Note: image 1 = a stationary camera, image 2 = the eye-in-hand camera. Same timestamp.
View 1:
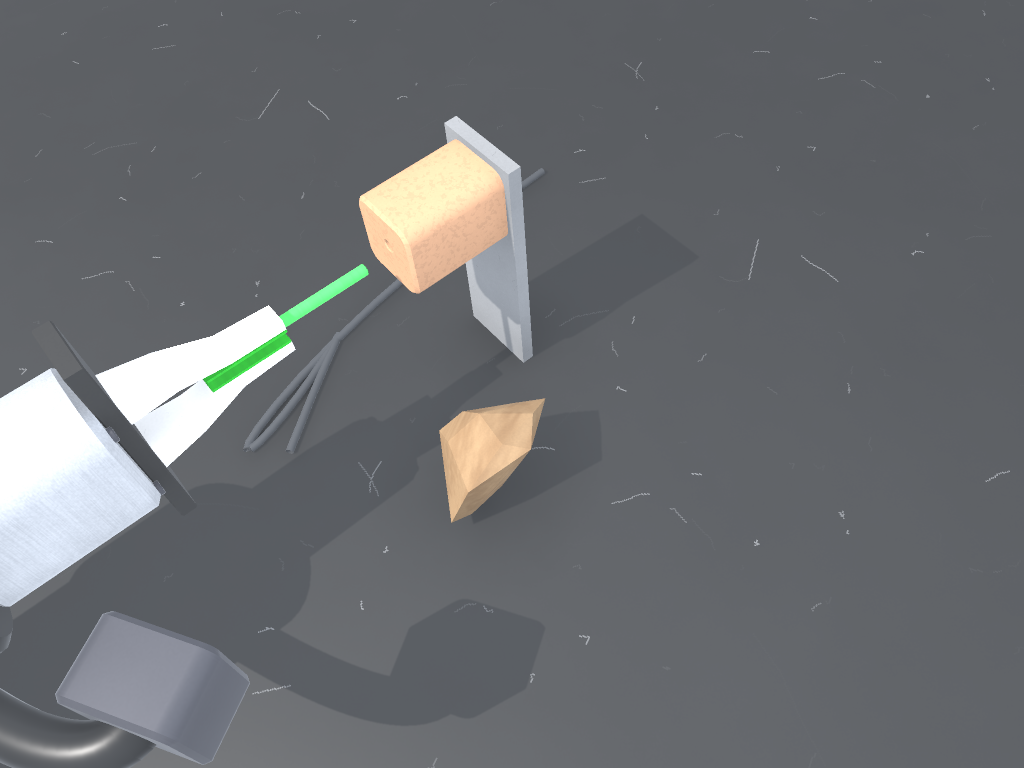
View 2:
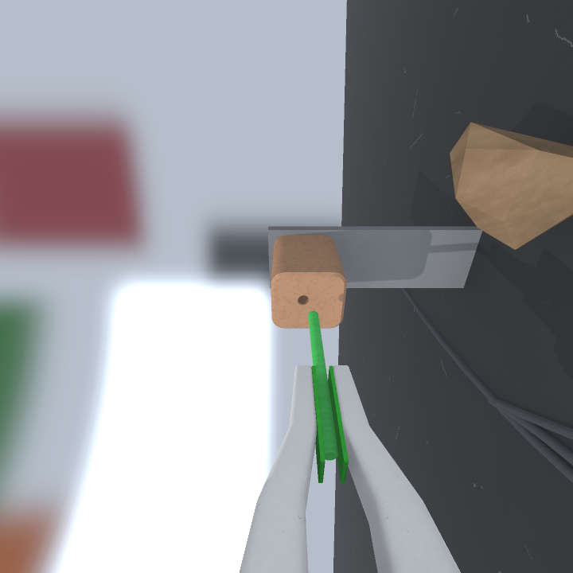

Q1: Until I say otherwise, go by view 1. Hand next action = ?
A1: Move the grasped dowel 2 mm up in the image and 2 mm toward the camera. Then guide it straight in.
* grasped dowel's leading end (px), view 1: (365, 268)
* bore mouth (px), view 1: (388, 245)
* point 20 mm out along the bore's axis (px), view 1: (340, 276)
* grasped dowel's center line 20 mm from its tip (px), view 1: (317, 299)
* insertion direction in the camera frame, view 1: [0.76, -0.56, 0.32]
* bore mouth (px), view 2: (303, 300)
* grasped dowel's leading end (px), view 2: (313, 314)
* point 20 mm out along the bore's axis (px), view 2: (306, 329)
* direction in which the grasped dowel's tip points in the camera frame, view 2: [0.00, -0.52, 0.86]
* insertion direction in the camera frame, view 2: [0.00, -0.52, 0.86]
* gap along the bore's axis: 11 mm
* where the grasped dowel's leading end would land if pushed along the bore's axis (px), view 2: (311, 300)
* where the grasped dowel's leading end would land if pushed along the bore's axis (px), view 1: (390, 252)
